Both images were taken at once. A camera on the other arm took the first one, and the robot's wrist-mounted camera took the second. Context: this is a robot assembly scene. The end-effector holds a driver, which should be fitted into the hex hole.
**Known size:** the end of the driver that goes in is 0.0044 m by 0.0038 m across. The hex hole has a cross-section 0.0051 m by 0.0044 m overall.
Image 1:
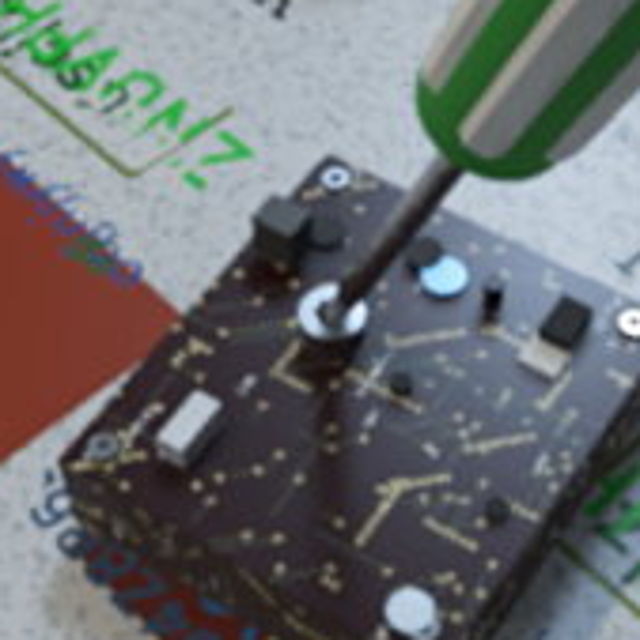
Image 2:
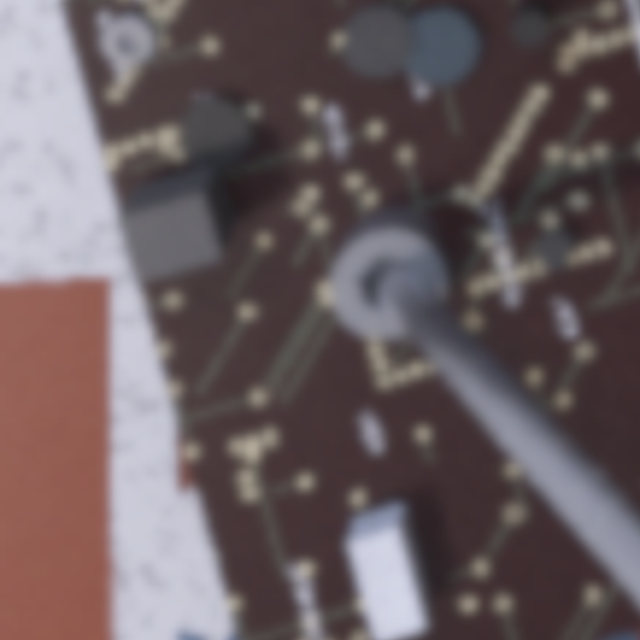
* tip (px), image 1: [335, 312]
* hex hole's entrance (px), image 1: [331, 312]
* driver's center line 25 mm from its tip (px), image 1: [373, 263]
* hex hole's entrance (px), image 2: [388, 284]
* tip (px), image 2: [398, 288]
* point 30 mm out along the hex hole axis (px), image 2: [351, 413]
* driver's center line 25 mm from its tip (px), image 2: [493, 393]
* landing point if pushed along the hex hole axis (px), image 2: [399, 284]
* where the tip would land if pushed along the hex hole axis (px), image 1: [335, 316]
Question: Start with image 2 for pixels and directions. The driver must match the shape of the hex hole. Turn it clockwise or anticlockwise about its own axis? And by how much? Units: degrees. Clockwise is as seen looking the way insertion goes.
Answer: Hard to tell from this view: probably between 16° clockwise and 14° anticlockwise. A closer look or another angle would help.
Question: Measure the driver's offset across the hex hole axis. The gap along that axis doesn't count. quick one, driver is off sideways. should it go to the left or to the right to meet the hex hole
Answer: to the left
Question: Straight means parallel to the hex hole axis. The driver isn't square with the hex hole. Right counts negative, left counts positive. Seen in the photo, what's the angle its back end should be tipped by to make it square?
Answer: 24°
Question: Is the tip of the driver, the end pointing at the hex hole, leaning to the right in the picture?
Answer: No
